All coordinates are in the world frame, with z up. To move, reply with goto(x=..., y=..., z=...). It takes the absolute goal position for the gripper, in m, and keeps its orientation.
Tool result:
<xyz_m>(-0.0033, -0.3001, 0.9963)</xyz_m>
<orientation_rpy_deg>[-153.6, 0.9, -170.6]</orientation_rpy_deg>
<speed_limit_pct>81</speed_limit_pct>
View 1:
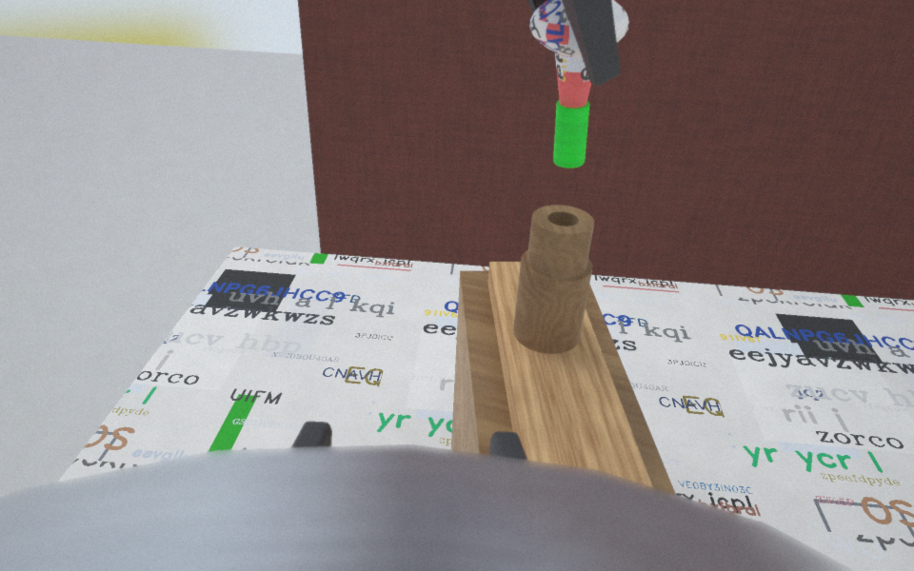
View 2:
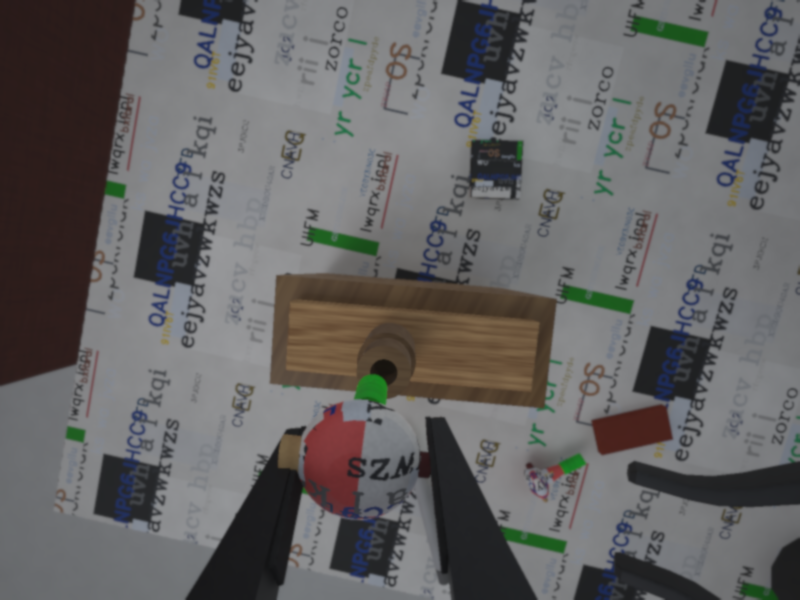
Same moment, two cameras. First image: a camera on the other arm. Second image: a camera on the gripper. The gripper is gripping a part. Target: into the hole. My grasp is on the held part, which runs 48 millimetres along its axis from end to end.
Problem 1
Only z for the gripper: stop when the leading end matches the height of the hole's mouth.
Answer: goto(x=-0.0033, y=-0.3001, z=0.9778)
